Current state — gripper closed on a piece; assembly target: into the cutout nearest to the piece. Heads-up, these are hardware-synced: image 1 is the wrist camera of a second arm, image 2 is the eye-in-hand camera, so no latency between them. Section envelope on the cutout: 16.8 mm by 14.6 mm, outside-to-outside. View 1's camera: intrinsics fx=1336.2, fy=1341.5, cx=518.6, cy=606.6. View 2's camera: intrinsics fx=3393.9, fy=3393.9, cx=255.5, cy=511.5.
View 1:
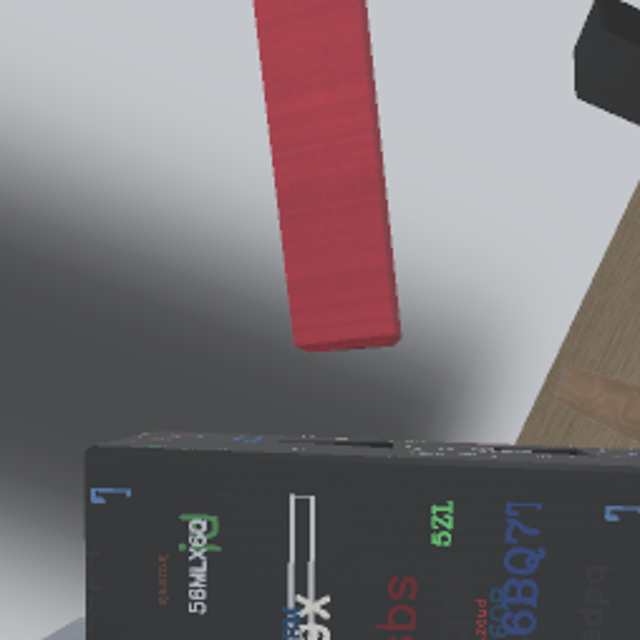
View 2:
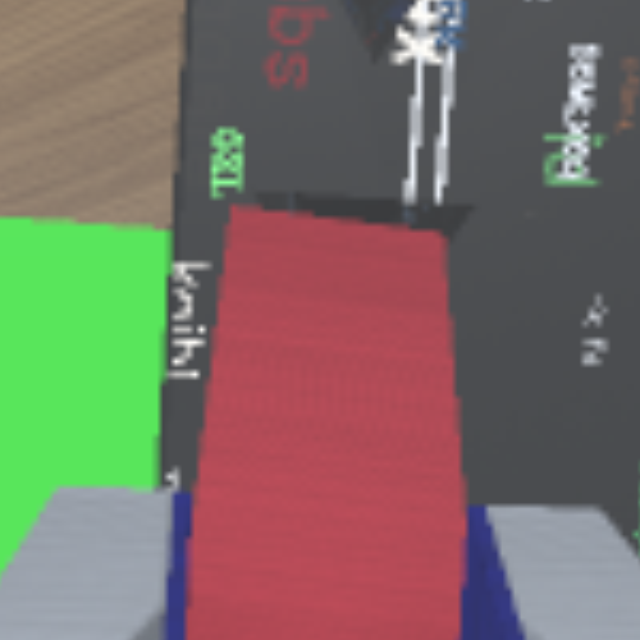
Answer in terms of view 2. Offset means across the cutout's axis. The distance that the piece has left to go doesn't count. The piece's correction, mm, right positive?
2.4 mm
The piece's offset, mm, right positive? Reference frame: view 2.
-2.4 mm
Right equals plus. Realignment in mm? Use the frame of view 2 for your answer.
2.4 mm
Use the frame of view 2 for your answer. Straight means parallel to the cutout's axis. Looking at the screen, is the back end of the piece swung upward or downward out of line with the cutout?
downward
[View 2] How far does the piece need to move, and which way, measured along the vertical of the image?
1.1 mm toward the bottom
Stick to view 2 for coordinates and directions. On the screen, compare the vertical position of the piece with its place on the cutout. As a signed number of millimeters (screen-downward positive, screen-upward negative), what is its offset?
-1.1 mm
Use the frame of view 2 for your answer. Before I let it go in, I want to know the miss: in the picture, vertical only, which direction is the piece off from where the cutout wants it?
Up
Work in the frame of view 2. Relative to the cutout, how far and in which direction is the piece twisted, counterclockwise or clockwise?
It's twisted 3.6° clockwise.
